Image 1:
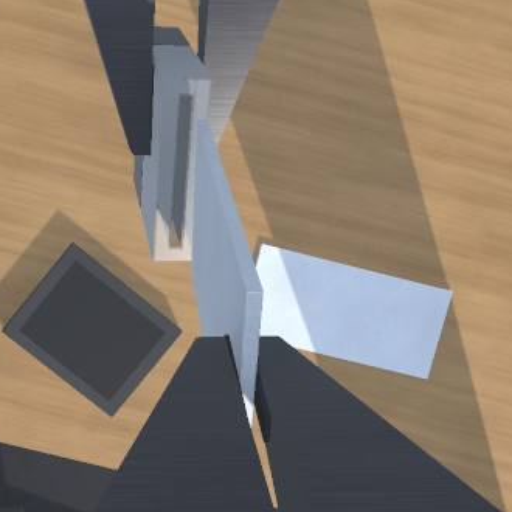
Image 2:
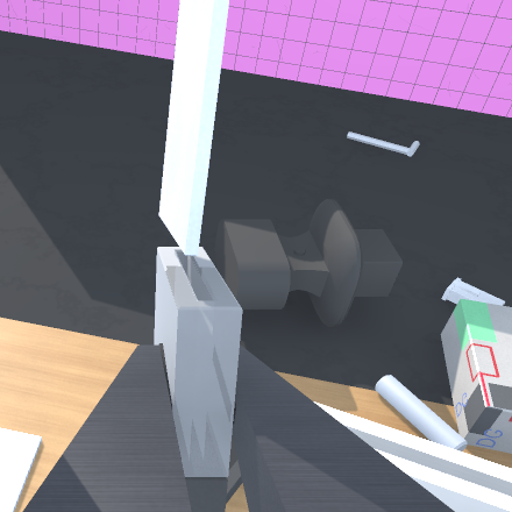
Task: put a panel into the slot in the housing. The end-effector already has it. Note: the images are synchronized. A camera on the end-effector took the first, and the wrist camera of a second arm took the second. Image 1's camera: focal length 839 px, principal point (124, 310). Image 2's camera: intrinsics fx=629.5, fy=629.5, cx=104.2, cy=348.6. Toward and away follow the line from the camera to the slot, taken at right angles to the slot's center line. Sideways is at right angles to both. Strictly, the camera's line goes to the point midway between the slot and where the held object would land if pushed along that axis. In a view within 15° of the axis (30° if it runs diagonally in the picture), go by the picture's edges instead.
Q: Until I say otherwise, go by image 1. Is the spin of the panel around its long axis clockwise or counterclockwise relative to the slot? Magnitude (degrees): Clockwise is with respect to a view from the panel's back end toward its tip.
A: Counterclockwise, 2 deg
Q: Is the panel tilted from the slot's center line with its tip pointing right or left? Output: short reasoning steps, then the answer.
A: Tip at (198, 198)
50 mm back along its center line: (223, 305)
If it were straight, that would be at (242, 306)
The difference has a component of 17.1 px left
At about 5.76 px/mm, that's 17.1 / 5.76 = 3.0 mm
Its back end leans asin(3.0 / 50) = 3° that way, so its tip points right
=> Right
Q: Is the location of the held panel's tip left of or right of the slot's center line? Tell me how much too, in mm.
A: Right, 1.9 mm
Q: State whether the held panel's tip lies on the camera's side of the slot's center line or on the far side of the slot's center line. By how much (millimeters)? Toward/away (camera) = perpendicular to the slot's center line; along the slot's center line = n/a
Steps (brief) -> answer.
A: Image 1: tip at (198, 198), slot at (180, 175)
Image 2: tip at (175, 233), slot at (192, 271)
Let g be the gap along the axis, d the offset away from image 1's camera, and s the offset to the right in image 1
s ≈ 1.9 mm
In image 1 it looks 6.3 mm out along the axis: 0.37 g + 0.93 d - 0.01 s = 6.3
In image 2 it looks 7.3 mm out along the axis: 0.97 g + 0.22 d - 0.14 s = 7.3
Solving: g = 6.9 mm, d = 4.1 mm
=> Far side, 4.1 mm
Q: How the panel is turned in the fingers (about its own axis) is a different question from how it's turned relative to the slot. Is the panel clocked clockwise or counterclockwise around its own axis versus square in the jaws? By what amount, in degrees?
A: Clockwise, 1 deg
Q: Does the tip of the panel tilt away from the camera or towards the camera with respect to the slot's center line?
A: Away
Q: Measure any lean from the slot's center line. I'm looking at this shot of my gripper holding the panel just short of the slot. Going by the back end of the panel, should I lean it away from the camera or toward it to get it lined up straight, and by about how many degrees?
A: Away from the camera, 2°
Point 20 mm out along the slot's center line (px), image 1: (193, 208)
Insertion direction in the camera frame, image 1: [-0.07, -0.49, 0.87]
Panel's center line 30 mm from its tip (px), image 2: (193, 67)
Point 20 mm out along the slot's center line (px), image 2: (198, 166)
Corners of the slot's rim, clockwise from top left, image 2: (176, 250), (188, 250), (214, 300), (199, 300)
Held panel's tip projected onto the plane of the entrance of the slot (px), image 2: (174, 267)
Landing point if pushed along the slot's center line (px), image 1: (194, 187)
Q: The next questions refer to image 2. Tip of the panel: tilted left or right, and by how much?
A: Left by 4°
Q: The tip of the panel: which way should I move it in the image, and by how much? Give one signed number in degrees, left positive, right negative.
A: -4°
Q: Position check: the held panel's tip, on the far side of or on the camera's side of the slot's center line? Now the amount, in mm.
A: Far side, 2.5 mm
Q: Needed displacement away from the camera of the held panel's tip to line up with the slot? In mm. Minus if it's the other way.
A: -2.5
